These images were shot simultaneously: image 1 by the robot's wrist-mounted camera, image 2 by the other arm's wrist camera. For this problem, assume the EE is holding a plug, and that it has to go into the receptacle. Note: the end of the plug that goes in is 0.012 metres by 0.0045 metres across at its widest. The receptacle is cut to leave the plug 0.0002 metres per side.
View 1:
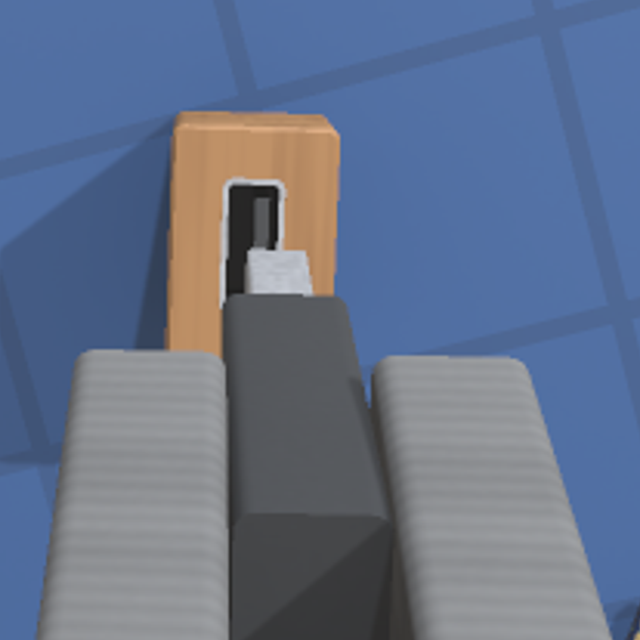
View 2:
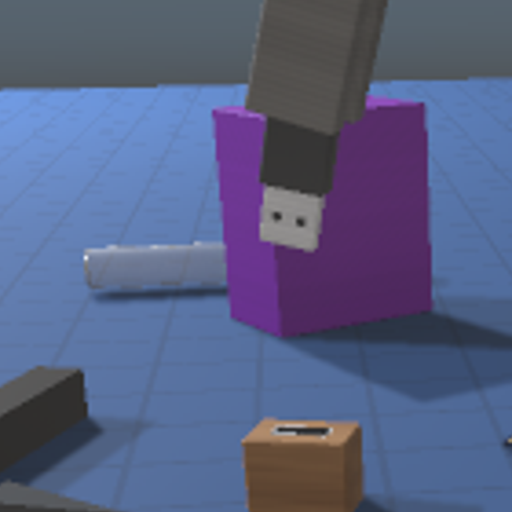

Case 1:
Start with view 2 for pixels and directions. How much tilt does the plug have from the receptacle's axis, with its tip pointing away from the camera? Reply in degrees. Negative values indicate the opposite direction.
+3

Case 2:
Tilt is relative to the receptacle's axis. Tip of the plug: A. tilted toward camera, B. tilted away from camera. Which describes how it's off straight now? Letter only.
B

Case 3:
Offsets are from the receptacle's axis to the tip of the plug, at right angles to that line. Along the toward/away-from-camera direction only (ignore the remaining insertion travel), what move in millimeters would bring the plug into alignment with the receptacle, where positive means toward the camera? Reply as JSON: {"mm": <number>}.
{"mm": 0.7}

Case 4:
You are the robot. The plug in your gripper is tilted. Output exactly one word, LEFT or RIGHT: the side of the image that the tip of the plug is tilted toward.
LEFT

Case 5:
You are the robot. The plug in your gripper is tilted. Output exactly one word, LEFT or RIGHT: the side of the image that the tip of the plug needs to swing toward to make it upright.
RIGHT

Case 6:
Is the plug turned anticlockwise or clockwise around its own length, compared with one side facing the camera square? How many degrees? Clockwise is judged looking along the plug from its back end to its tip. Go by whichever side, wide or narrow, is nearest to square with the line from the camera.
Hard to tell from this view: probably between 29° clockwise and 2° anticlockwise. A closer look or another angle would help.
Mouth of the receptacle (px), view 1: (252, 247)
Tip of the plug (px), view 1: (274, 321)
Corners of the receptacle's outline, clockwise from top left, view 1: (229, 183), (279, 185), (274, 310), (224, 308)
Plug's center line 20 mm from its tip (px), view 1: (287, 432)
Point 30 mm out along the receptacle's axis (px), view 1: (261, 299)
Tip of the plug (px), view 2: (288, 243)
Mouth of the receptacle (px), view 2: (302, 431)
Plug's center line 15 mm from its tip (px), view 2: (297, 173)
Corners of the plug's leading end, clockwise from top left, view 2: (258, 239), (264, 235), (317, 247), (312, 251)
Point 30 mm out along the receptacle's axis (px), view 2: (292, 299)
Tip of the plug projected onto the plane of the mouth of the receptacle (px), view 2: (301, 430)
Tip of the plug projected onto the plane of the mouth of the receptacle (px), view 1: (258, 243)

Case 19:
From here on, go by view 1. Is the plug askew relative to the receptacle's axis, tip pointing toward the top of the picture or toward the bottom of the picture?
Up

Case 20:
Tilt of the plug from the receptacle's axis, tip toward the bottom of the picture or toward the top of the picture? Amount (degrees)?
12° up

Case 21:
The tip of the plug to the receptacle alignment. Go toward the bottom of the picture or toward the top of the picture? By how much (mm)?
0.4 mm down

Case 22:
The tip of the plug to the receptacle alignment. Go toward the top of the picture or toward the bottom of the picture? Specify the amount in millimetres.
0.4 mm down
